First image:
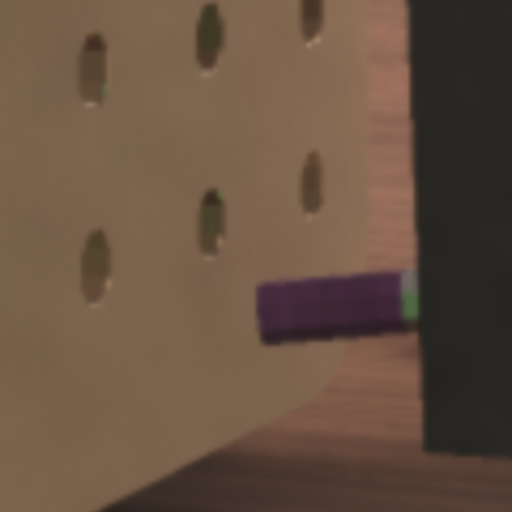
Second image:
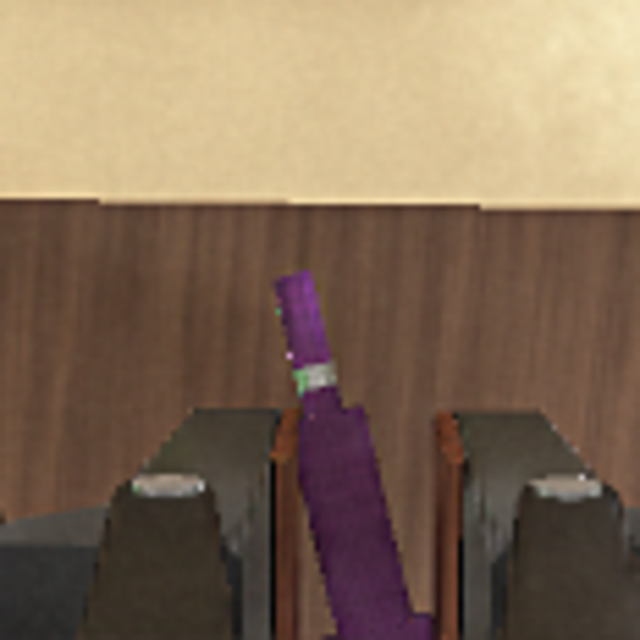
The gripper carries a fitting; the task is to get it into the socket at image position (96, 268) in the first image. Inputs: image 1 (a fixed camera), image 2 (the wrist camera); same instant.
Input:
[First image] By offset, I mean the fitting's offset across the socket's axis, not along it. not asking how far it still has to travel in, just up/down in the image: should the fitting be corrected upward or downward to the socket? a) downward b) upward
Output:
b

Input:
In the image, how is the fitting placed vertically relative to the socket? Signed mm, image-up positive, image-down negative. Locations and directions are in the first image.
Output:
-2.0 mm

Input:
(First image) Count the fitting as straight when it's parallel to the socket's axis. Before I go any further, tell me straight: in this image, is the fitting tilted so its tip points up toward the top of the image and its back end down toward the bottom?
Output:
No

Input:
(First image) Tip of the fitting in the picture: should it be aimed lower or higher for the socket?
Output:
higher

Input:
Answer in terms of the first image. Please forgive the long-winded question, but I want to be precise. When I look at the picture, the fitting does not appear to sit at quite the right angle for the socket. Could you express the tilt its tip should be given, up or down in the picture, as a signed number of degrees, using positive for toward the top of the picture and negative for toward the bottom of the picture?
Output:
+8°

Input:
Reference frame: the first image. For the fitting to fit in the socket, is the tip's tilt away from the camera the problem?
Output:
No

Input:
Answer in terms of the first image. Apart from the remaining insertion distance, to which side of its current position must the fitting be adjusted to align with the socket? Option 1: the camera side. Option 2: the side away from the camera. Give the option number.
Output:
1
